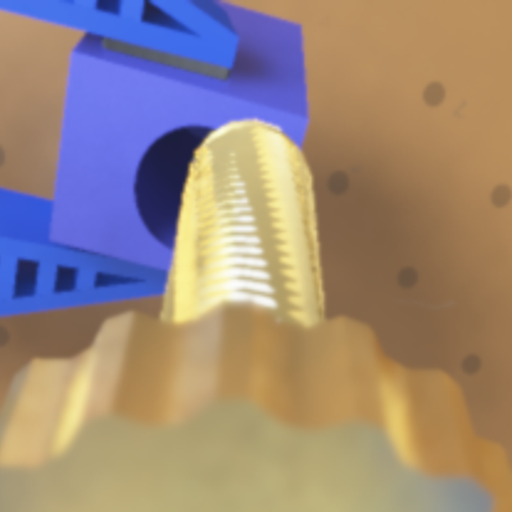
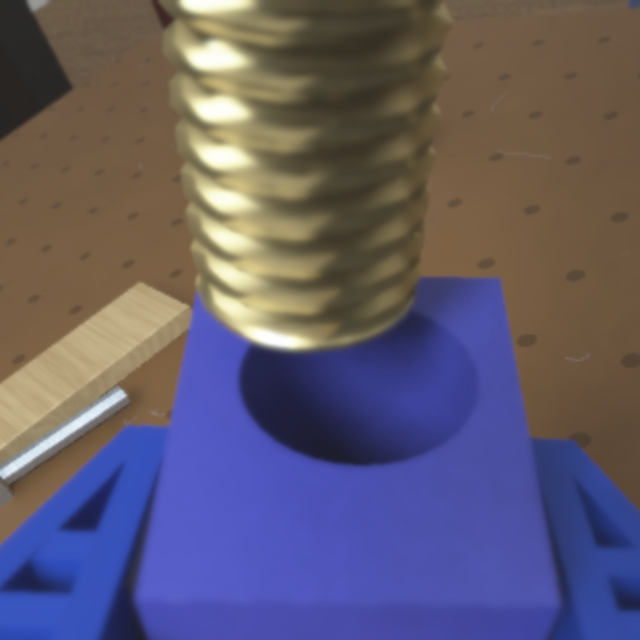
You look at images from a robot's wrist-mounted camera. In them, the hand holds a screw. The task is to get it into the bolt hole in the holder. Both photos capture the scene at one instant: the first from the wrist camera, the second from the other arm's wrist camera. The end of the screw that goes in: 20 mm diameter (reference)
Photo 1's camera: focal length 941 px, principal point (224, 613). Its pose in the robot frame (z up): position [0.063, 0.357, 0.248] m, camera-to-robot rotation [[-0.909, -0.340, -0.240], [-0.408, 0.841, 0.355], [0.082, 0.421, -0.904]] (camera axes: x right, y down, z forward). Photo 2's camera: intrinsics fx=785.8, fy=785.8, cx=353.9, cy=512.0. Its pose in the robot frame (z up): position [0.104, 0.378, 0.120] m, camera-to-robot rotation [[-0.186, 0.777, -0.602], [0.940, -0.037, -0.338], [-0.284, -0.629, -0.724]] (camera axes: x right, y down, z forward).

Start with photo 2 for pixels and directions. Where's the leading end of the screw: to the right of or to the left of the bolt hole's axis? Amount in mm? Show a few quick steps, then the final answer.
Tip at (309, 286), bolt hole at (359, 375)
Gap along the axis ≈ 3.3 mm
Pushed straight in, it lands at (309, 316)
Its miss has a component of 49.9 px to the left
Scale that way ≈ 11.14 px/mm
Offset = 49.9 / 11.14 = 4.5 mm
=> 4.5 mm left
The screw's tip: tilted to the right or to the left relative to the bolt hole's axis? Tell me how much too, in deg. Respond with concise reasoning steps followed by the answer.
Tip at (309, 286)
10 mm back along its center line: (308, 179)
If it were straight, that would be at (307, 180)
The difference has a component of 1.1 px to the right
At about 12.6 px/mm, that's 1.1 / 12.6 = 0.1 mm
Its tail end leans asin(0.1 / 10) = 1° that way, so its tip points to the left
=> 1° left
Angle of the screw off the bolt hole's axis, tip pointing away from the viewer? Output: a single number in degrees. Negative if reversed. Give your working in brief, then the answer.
If it were straight, the screw would be seen about 54° from end-on
It's seen about 55° from end-on
Its tail end leans 55 - 54 = 1° away from the viewer, so its tip points toward the viewer
=> -1
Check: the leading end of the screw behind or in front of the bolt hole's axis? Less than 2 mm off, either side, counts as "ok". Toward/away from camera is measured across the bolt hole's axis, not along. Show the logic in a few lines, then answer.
Photo 2: tip at (309, 286), bolt hole at (359, 375)
Photo 1: tip at (249, 184), bolt hole at (196, 193)
Let g be the gap along the axis, d the offset away from photo 2's camera, and s the offset to the right in photo 2
s ≈ -4.5 mm
In photo 2 it looks 7.7 mm out along the axis: 0.74 g + 0.67 d + 0.03 s = 7.7
In photo 1 it looks 8.0 mm across the axis (right is positive): 1.0 d = 8.0
Solving: g = 3.3 mm, d = 8.0 mm
=> behind
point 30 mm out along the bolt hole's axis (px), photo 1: (182, 264)
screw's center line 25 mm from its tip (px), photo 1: (246, 245)
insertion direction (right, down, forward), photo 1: [0.05, -0.67, 0.74]
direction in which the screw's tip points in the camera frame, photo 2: [-0.04, 0.62, 0.78]
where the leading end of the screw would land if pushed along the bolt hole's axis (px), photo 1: (249, 178)
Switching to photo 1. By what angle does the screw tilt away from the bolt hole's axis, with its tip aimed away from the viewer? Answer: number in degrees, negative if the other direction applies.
-1
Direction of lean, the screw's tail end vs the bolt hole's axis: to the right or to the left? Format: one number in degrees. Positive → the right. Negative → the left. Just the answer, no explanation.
1
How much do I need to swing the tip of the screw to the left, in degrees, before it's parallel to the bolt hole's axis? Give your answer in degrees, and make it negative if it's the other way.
-1
